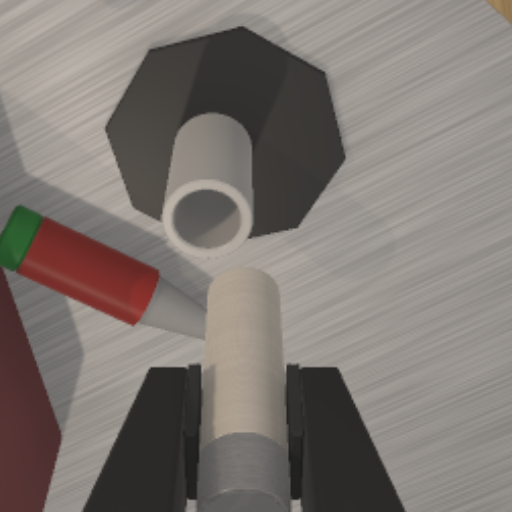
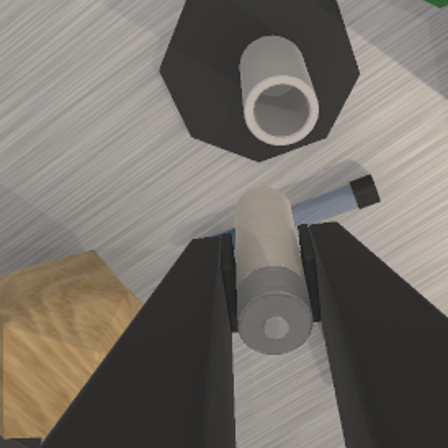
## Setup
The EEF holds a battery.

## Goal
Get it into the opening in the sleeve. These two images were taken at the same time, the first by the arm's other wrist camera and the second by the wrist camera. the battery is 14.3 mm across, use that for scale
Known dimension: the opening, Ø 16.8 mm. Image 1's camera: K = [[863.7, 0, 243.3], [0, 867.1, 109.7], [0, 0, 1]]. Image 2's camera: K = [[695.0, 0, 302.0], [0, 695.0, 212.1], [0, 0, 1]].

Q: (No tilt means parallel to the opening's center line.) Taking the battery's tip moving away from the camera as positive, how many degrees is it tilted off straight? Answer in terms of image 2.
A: 5°
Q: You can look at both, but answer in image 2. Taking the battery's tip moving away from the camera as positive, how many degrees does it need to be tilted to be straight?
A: -5°
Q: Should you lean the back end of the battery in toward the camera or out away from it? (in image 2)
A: away
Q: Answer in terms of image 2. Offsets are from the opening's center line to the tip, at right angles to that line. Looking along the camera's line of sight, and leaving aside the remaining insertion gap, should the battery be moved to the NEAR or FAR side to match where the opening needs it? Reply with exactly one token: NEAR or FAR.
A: NEAR
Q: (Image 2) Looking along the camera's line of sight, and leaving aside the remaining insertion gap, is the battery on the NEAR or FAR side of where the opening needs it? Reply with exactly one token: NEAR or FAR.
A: FAR
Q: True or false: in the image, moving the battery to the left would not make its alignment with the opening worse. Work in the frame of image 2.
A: False
